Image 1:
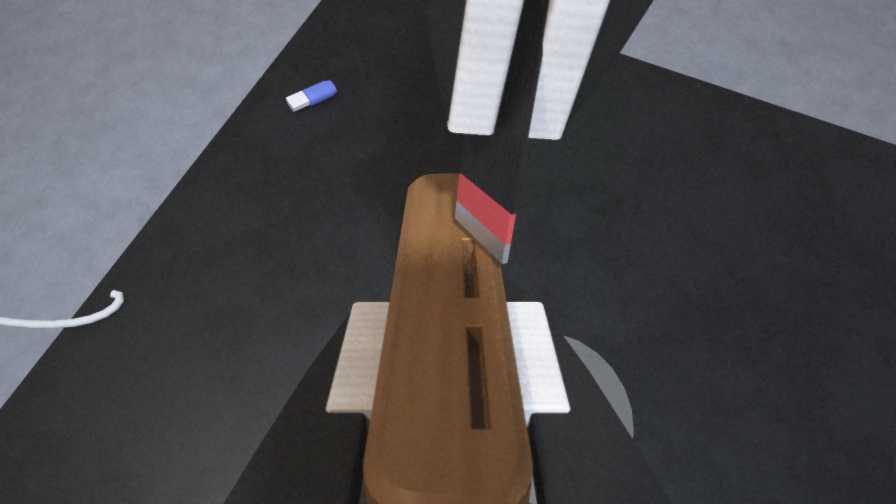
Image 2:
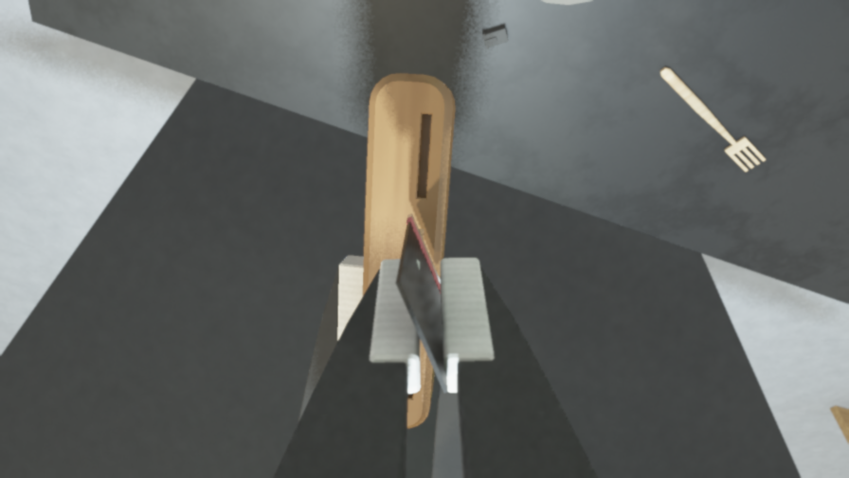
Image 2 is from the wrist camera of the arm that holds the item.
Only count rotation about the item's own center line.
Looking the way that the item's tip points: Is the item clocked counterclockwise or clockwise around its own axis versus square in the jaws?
Counterclockwise
